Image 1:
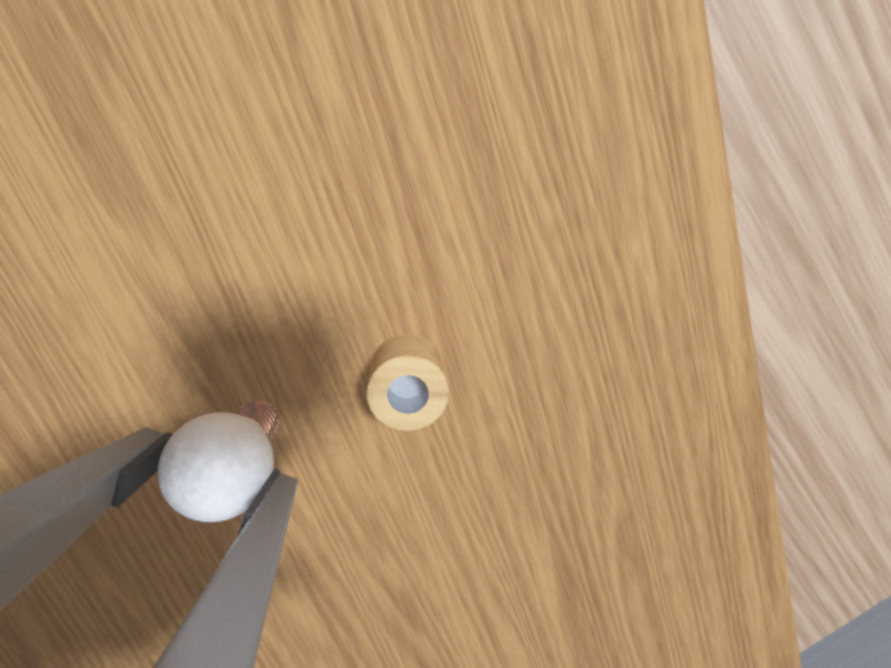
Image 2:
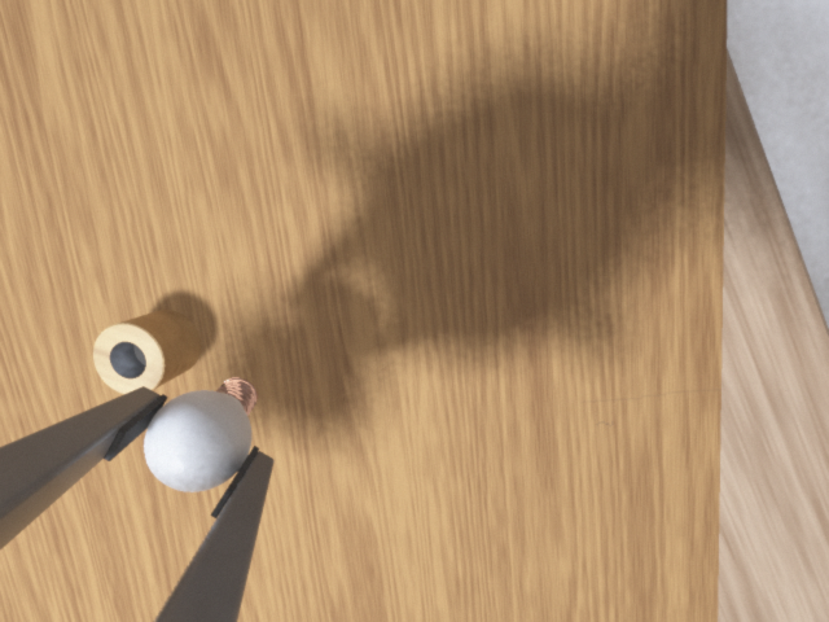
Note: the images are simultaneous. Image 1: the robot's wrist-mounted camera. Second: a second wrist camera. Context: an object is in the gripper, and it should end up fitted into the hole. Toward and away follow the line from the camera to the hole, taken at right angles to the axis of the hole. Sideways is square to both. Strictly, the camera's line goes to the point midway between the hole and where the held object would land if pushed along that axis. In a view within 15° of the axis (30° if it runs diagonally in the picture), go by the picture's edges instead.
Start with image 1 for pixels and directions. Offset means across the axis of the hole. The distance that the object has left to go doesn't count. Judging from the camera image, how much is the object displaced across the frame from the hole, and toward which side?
40 mm toward the left
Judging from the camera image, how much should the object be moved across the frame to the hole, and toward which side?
40 mm toward the right
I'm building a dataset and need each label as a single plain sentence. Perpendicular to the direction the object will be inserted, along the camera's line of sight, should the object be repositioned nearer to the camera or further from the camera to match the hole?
It should be repositioned nearer to the camera.
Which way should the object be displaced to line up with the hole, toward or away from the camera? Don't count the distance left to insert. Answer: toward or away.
toward
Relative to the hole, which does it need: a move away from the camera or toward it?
toward
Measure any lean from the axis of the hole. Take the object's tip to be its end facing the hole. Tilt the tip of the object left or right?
Left
